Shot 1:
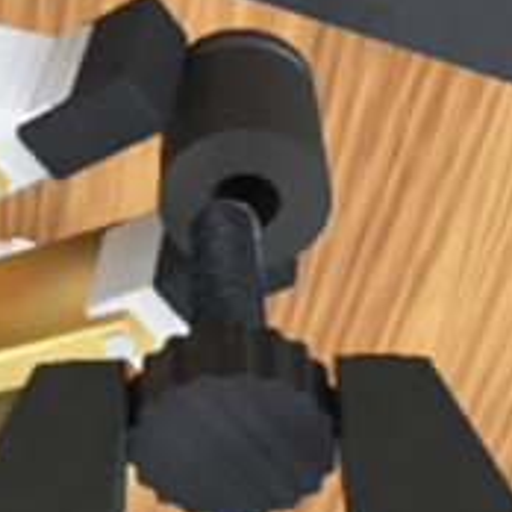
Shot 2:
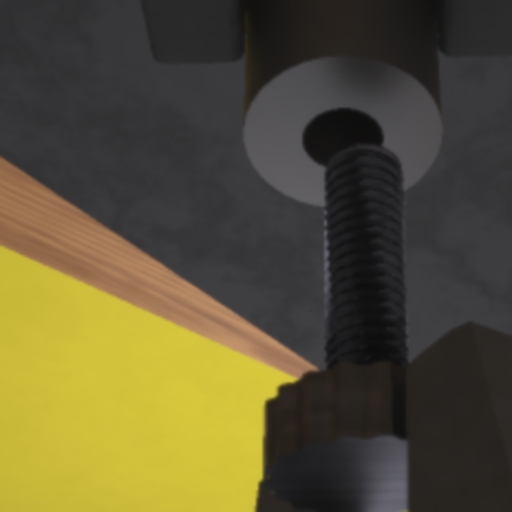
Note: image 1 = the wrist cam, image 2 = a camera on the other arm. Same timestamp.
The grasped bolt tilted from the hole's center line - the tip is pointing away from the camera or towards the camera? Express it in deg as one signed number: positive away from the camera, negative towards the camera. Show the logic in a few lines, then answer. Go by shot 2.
Tip at (363, 170)
30 mm back along its center line: (368, 449)
If it were straight, that would be at (369, 448)
The difference has a component of 0.6 px away from the camera
At about 4.59 px/mm, that's 0.6 / 4.59 = 0.1 mm
Its rear end leans asin(0.1 / 30) = 0° that way
Final answer: 0
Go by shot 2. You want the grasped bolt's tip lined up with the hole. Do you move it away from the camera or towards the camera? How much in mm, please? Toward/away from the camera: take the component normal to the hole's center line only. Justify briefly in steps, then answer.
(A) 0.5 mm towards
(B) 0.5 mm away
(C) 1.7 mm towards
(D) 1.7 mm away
Shot 2: tip at (363, 170), hole at (342, 140)
Shot 1: tip at (223, 225), hole at (244, 203)
Let g be the gap along the axis, d the offset away from shot 2's camera, and s the offset to the right in shot 2
s ≈ 2.0 mm
In shot 2 it looks 2.7 mm out along the axis: 0.74 g + 0.68 d - 0.01 s = 2.7
In shot 1 it looks 2.4 mm out along the axis: 0.59 g - 0.41 d - 0.69 s = 2.4
Solving: g = 5.2 mm, d = -1.7 mm
Final answer: D
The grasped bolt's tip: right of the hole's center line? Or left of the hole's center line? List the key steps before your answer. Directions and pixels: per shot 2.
Tip at (363, 170), hole at (342, 140)
Gap along the axis ≈ 5.3 mm
Pushed straight in, it lands at (362, 127)
Its miss has a component of 19.8 px right
Scale that way ≈ 9.83 px/mm
Offset = 19.8 / 9.83 = 2.0 mm
Final answer: right
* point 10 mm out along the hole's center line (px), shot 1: (247, 257)
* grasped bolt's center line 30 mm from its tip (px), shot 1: (231, 425)
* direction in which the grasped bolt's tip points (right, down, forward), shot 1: [0.03, -0.57, 0.82]
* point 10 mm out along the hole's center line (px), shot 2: (344, 223)
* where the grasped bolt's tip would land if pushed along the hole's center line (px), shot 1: (223, 198)
